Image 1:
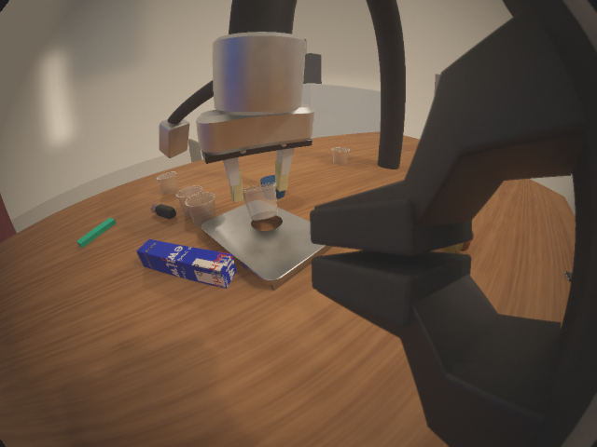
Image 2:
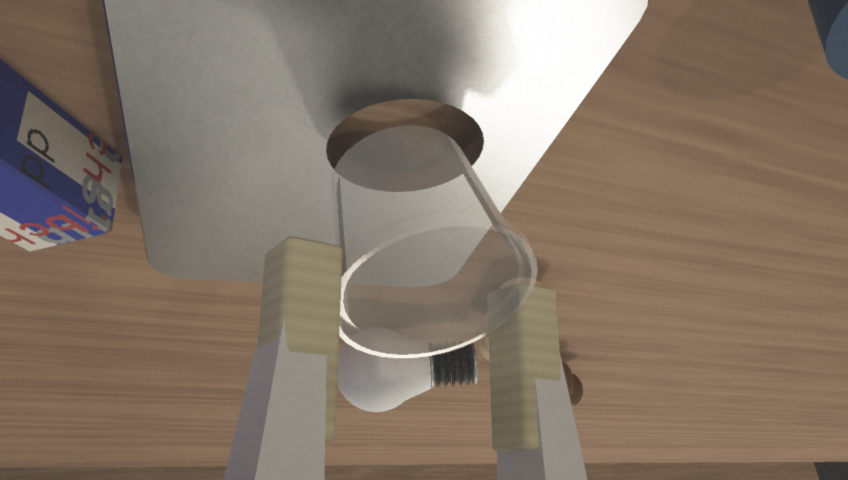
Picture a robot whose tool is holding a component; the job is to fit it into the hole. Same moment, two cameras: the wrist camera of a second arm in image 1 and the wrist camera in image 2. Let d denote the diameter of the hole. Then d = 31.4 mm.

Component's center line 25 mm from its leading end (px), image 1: (258, 190)
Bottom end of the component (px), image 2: (399, 181)
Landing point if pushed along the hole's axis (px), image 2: (396, 147)
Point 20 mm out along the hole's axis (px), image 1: (264, 203)

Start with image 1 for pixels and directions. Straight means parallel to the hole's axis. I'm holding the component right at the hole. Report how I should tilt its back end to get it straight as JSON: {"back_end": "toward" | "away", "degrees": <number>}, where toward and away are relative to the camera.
{"back_end": "toward", "degrees": 16}
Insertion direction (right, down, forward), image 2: [-0.08, -0.88, 0.46]
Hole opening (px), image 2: (405, 150)

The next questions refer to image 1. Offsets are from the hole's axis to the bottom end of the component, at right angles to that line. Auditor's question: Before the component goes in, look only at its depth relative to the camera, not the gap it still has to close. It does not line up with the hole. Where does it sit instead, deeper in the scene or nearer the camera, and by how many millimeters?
Nearer the camera, 0.7 mm

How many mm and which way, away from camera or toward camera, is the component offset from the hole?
0.7 mm toward the camera.

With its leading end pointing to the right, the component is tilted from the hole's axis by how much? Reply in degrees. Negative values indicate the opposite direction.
6

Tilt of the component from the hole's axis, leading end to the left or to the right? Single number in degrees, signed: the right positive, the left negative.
6
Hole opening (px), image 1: (266, 222)
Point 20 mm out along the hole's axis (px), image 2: (413, 239)
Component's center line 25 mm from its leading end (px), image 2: (430, 280)
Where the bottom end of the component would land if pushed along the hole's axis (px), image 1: (264, 222)
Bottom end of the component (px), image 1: (263, 215)

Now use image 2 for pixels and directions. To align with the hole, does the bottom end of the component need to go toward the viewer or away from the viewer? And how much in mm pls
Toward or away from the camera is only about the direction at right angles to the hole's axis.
Away, 1.1 mm

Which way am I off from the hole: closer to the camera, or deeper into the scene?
Closer to the camera.
